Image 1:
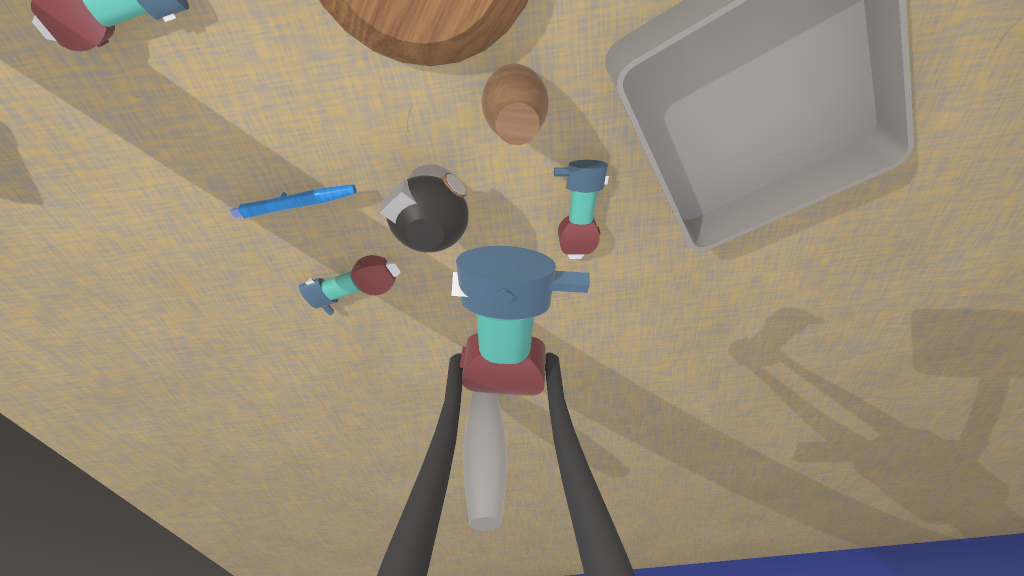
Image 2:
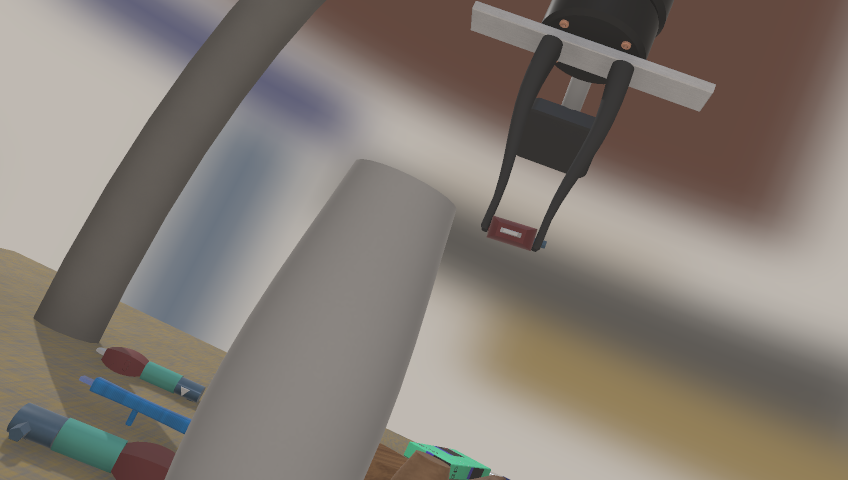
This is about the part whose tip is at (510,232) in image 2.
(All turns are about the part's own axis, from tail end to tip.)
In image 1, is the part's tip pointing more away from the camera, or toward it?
Away

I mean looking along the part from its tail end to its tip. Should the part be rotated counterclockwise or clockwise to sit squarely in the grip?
Counterclockwise
